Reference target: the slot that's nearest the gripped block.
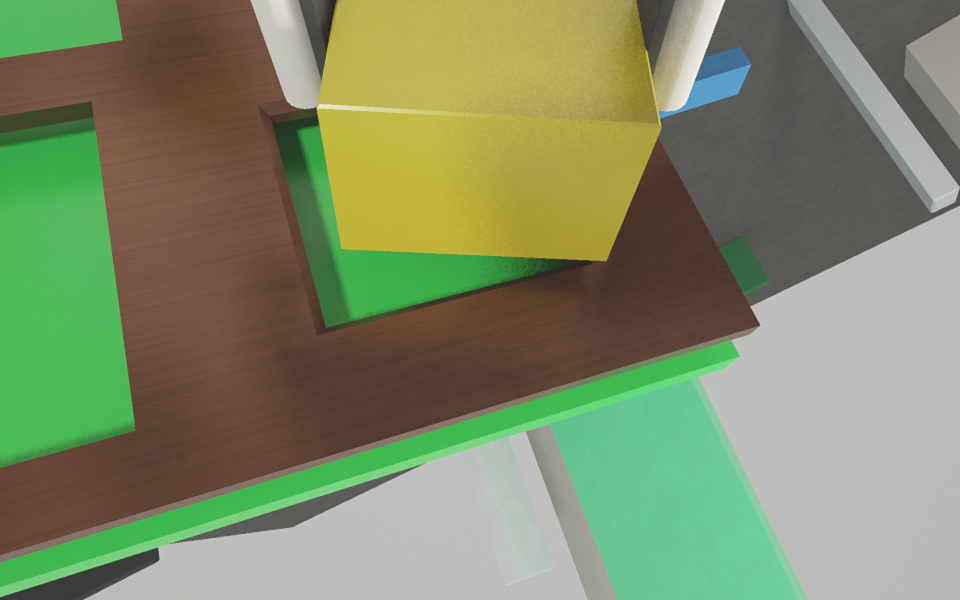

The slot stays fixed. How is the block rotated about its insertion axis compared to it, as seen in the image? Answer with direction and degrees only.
clockwise 20 degrees
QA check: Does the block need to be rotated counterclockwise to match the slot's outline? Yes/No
Yes
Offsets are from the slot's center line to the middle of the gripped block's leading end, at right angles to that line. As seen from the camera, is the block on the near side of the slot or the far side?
far
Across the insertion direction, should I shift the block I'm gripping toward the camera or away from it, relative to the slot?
I should shift it toward the camera.
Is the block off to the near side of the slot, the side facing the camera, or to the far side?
far
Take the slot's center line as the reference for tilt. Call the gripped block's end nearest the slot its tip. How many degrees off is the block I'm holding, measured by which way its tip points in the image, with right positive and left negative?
2°
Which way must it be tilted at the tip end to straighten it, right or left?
left
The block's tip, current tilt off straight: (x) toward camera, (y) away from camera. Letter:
x
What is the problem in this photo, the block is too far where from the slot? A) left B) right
B
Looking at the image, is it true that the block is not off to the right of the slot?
No
